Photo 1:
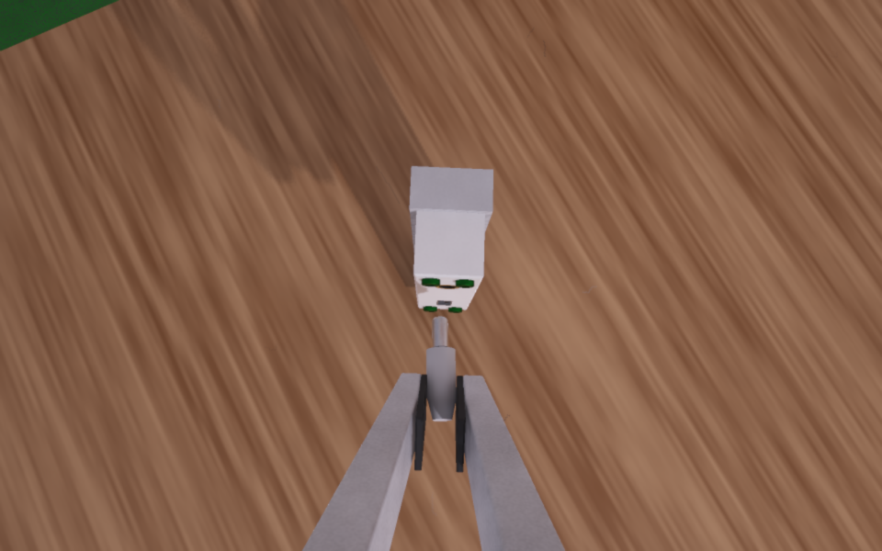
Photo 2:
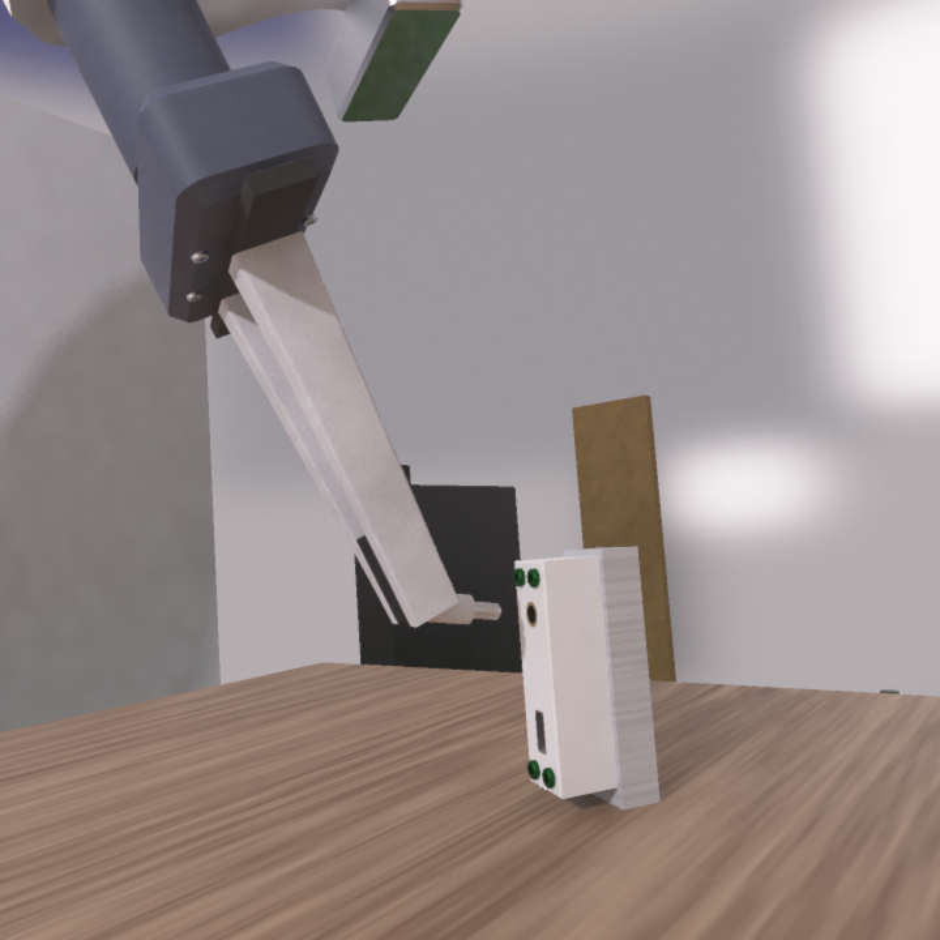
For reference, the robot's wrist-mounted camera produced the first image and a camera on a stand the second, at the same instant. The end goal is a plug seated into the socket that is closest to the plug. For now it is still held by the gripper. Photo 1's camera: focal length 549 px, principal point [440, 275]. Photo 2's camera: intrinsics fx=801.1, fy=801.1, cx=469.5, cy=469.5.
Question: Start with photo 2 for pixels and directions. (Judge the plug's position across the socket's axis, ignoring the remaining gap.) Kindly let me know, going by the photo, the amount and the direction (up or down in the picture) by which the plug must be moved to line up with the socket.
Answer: Down, 2.1 mm
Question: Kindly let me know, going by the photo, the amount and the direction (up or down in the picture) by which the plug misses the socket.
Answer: Up, 2.1 mm
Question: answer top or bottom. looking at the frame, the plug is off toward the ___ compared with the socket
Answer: top
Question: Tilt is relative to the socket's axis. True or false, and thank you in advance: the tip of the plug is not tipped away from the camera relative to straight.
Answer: False
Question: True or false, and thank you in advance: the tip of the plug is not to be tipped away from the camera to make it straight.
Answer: True
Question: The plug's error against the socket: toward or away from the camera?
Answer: Away
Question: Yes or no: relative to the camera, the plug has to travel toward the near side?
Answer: Yes
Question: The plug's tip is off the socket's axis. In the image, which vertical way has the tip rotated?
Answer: Down
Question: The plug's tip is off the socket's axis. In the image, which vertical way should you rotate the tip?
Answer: Up
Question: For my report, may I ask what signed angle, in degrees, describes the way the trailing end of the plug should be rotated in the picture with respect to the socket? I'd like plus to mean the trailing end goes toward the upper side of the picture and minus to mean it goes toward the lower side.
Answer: -9.2°
